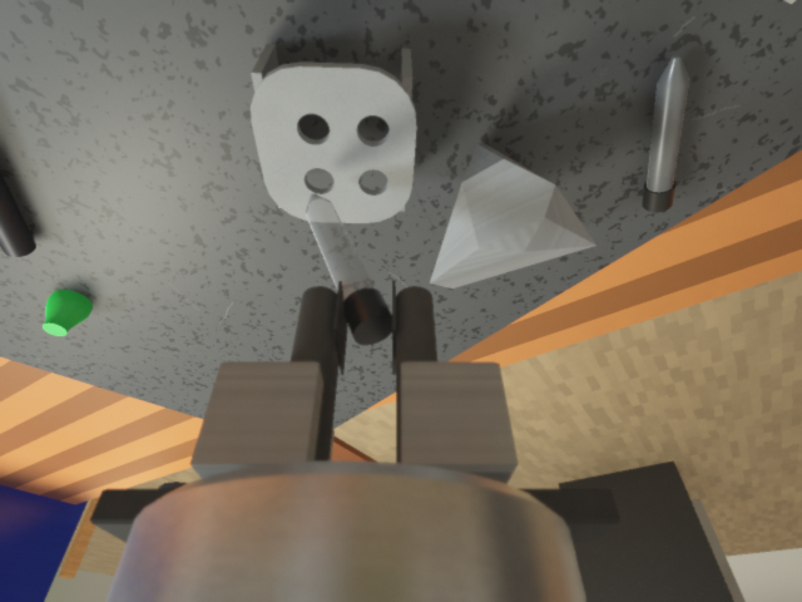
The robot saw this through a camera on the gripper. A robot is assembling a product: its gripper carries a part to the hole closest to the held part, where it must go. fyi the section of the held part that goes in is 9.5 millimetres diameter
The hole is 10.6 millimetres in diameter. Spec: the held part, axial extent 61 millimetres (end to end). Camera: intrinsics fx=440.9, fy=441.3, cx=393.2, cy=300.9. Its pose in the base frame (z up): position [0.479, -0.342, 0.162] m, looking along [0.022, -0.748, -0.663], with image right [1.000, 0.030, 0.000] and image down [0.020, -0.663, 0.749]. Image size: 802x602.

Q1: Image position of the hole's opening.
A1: [319, 181]

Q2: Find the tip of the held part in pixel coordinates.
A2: [313, 196]

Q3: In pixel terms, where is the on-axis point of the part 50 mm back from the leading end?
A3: [360, 299]

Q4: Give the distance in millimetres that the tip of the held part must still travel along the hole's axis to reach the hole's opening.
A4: 8.8 mm

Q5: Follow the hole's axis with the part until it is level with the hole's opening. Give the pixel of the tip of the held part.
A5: [316, 181]

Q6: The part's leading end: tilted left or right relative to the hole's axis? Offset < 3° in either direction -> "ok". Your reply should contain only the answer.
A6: left

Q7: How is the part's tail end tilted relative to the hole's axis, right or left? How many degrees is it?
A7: right, 20.5°

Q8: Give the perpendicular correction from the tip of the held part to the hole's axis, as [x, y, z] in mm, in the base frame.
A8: [1.1, 0.2, 0.0]

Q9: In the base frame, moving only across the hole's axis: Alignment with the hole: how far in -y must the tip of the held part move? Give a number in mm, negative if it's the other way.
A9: -0.2

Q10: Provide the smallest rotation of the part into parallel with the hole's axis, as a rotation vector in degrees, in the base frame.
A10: [1, -21, 0]
